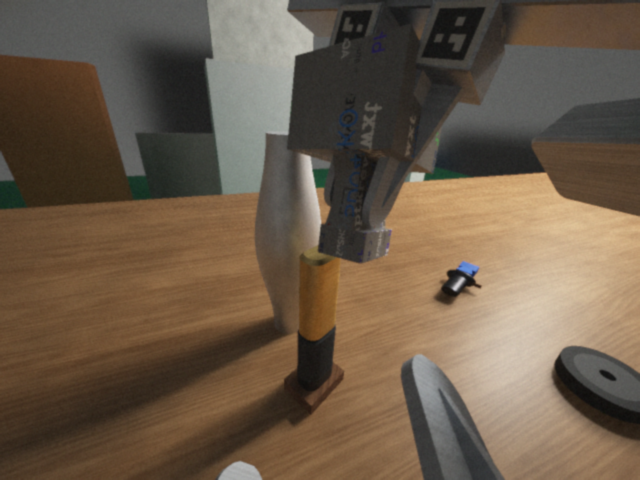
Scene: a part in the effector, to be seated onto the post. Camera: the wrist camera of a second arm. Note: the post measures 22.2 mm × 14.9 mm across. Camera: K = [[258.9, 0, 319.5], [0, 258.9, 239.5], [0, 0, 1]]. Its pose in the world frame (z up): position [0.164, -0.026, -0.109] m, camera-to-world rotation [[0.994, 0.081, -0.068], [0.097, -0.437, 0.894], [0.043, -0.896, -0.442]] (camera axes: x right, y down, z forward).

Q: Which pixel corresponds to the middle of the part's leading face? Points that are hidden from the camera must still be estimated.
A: [354, 253]

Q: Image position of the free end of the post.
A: [320, 251]

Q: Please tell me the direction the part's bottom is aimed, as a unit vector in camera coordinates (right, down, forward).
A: [-0.11, 0.98, 0.17]

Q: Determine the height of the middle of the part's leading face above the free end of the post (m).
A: 0.0064

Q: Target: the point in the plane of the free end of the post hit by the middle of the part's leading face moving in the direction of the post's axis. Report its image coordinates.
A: [352, 266]

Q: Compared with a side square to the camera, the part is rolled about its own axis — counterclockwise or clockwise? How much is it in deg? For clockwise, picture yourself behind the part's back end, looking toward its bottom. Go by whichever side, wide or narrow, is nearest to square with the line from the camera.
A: 27° clockwise

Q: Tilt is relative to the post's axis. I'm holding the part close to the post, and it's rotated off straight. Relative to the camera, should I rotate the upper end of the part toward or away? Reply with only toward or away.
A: toward

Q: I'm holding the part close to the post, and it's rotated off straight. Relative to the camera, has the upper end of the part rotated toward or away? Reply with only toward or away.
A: away

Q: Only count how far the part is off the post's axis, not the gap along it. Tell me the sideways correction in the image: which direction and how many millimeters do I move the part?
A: Left, 15.4 mm

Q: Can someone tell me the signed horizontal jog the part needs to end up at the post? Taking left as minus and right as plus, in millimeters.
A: -15.4 mm

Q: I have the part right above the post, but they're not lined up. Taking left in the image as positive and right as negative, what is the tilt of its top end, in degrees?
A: -3°

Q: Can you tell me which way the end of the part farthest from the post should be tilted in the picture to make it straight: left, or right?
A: Left

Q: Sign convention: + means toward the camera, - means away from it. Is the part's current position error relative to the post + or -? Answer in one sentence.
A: The error is +.

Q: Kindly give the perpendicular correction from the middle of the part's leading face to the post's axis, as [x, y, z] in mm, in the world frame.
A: [-15.4, 11.3, 0.0]

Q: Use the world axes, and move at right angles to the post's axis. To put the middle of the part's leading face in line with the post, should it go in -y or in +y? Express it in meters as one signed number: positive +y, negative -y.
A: 0.0113

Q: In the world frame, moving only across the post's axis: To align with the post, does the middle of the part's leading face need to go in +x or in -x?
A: -x

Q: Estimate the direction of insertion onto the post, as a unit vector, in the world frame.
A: [0.00, 0.00, -1.00]
